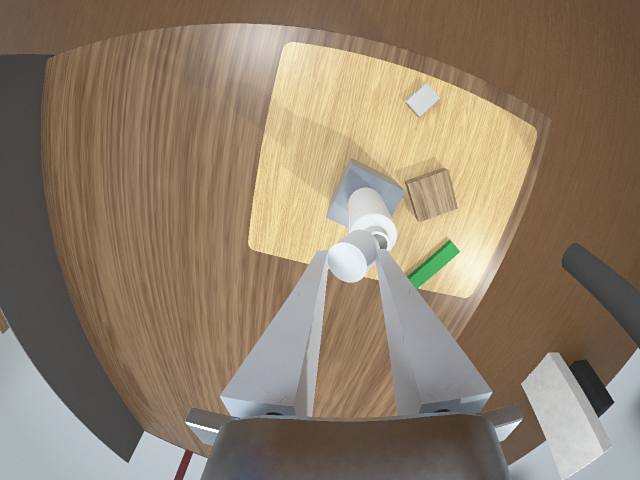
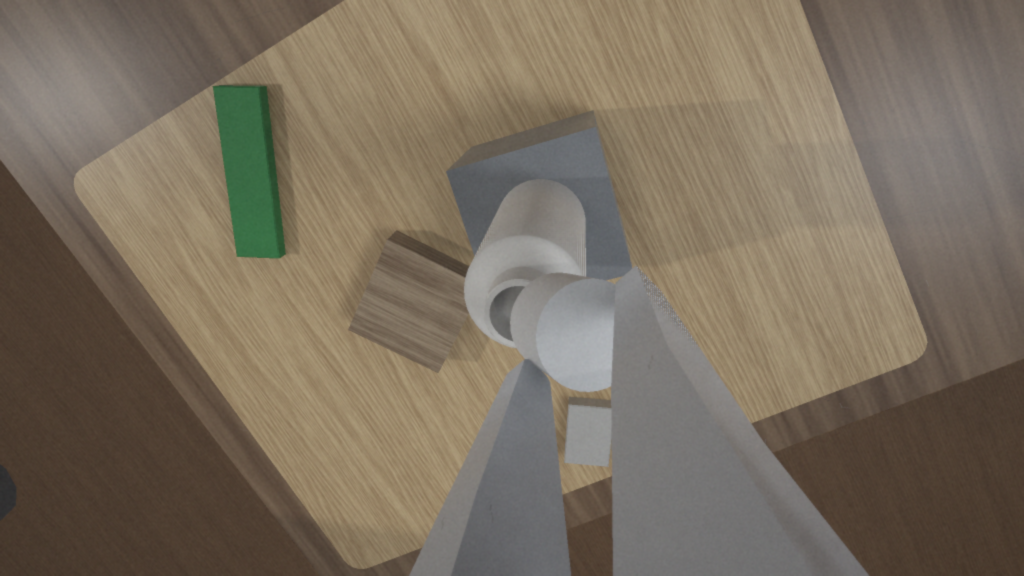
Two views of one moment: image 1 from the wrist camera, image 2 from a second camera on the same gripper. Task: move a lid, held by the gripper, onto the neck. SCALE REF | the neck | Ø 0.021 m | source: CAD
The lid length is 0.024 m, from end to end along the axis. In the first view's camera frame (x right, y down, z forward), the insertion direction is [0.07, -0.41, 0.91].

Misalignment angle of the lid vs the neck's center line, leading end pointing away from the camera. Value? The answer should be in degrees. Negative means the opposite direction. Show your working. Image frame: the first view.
Leading end at (361, 248)
20 mm back along its center line: (349, 260)
If it were straight, that would be at (363, 263)
The difference has a component of 3.6 px toward the camera
At about 1.48 px/mm, that's 3.6 / 1.48 = 2.4 mm
Its tail end leans asin(2.4 / 20) = 7° that way, so its leading end points away from the camera
Final answer: 7

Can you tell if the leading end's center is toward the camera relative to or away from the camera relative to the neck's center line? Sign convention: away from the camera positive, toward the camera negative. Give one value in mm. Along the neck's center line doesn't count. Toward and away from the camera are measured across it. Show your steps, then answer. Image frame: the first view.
The first view: leading end at (361, 248), neck at (375, 245)
The second view: leading end at (557, 321), neck at (519, 314)
Let g be the gap along the axis, d the offset away from the first view's camera, and s the offset to the right in the first view
s ≈ -9.8 mm
In the first view it looks -0.4 mm out along the axis: 0.44 g + 0.9 d + 0.05 s = -0.4
In the second view it looks -0.4 mm out along the axis: 0.39 g - 0.36 d + 0.84 s = -0.4
Solving: g = 13.9 mm, d = -6.7 mm
Final answer: -6.7

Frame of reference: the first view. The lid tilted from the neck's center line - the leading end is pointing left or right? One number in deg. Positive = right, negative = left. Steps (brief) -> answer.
Leading end at (361, 248)
20 mm back along its center line: (349, 260)
If it were straight, that would be at (363, 263)
The difference has a component of 13.7 px left
At about 1.69 px/mm, that's 13.7 / 1.69 = 8.1 mm
Its tail end leans asin(8.1 / 20) = 24° that way, so its leading end points right
Final answer: 24

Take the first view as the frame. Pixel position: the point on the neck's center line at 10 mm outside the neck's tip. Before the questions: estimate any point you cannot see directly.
(377, 251)

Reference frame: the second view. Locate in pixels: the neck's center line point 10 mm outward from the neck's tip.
(516, 328)

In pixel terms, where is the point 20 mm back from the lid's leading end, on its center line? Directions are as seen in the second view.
(584, 332)

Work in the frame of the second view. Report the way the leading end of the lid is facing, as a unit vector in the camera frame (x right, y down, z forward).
[-0.24, -0.08, 0.97]

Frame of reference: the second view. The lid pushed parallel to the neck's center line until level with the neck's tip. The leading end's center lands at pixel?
(559, 302)

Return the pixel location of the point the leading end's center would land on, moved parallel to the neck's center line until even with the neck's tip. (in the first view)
(360, 239)
